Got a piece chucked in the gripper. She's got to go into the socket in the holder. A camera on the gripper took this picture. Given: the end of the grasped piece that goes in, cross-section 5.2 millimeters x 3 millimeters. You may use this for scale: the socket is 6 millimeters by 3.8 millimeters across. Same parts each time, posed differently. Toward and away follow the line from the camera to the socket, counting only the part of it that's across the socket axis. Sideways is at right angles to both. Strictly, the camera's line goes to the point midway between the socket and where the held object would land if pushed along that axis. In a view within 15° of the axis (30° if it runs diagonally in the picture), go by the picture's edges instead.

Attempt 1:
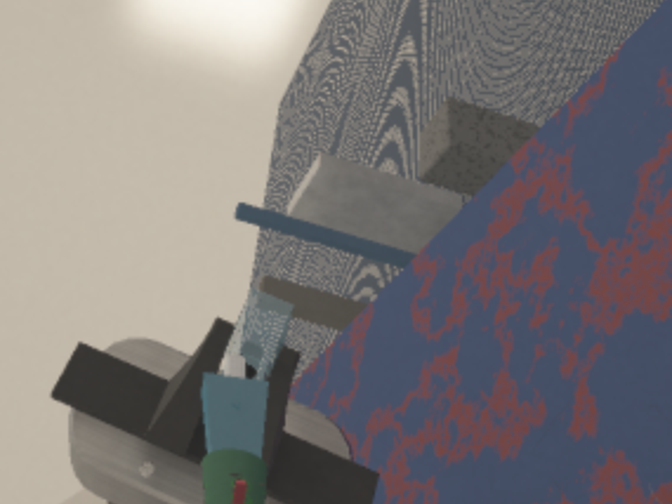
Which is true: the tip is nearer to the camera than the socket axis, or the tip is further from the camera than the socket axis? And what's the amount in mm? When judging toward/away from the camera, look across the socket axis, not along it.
nearer, 2.8 mm
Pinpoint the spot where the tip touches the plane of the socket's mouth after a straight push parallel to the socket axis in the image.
[236, 356]

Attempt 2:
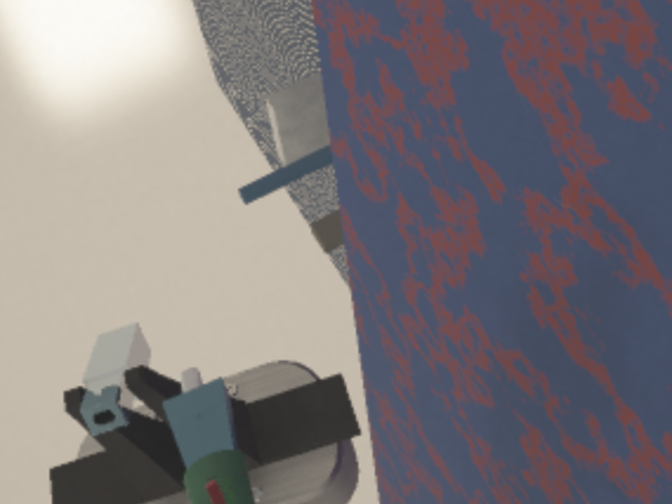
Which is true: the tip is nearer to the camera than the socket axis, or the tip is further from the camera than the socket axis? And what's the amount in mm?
nearer, 21.9 mm
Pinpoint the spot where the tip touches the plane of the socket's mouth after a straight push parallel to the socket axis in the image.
[190, 361]

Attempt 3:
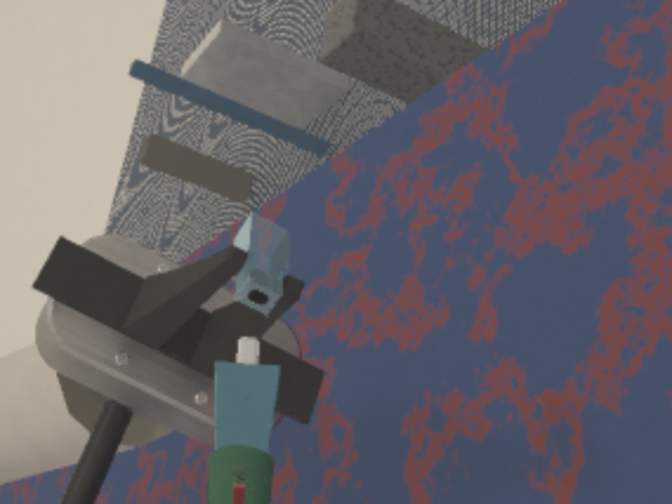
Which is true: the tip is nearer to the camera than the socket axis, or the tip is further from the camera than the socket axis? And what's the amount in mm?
nearer, 1.3 mm
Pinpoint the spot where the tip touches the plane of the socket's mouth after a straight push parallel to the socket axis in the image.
[251, 293]

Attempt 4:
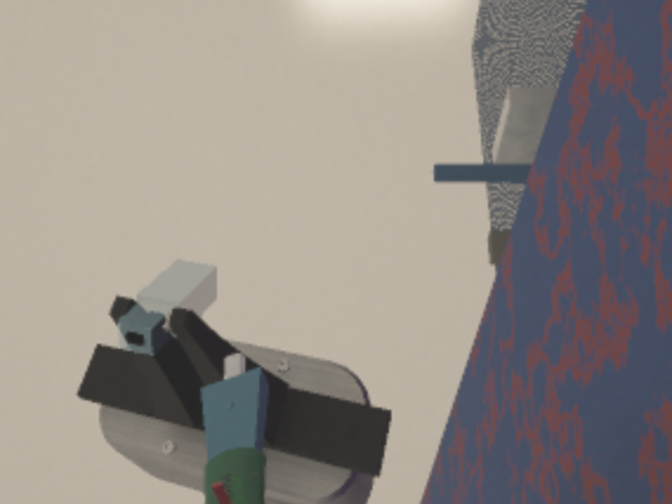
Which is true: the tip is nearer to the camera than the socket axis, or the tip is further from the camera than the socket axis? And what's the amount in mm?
nearer, 20.1 mm
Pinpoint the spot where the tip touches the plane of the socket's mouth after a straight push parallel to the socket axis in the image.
[238, 354]

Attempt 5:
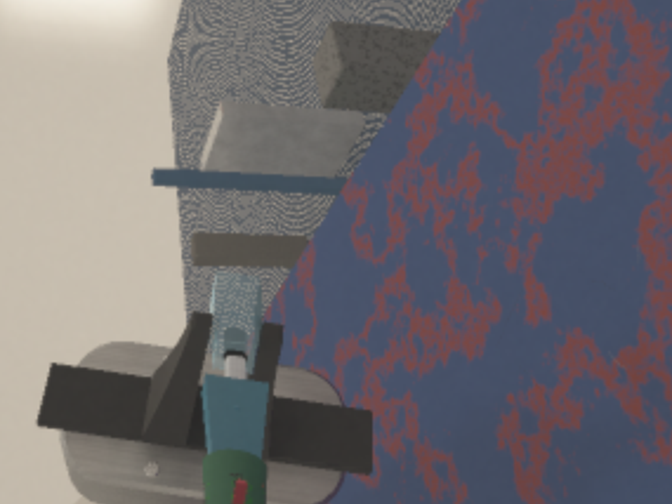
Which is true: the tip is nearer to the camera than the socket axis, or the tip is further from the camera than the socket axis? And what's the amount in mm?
further, 0.1 mm
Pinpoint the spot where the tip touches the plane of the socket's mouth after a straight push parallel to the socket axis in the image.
[235, 357]
